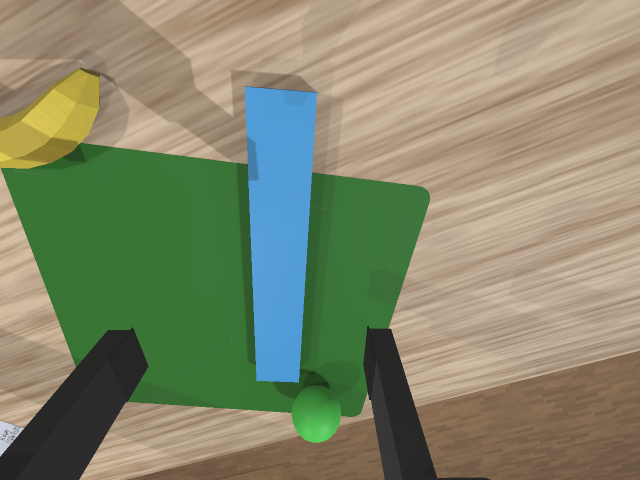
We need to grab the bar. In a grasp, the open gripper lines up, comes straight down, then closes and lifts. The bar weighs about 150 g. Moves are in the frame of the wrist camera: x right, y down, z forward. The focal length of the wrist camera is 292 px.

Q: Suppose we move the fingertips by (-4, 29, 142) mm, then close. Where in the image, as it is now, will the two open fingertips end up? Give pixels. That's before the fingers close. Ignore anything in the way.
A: (233, 321) and (335, 320)

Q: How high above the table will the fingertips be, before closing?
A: 5 mm

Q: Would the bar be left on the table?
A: No
